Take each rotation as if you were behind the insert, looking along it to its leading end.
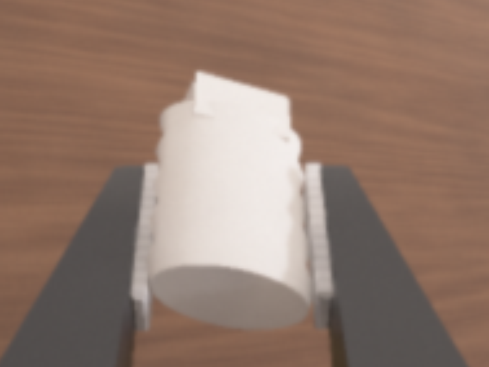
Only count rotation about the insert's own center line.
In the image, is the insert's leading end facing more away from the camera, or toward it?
away
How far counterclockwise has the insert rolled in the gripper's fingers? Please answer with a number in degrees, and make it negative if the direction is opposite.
-20
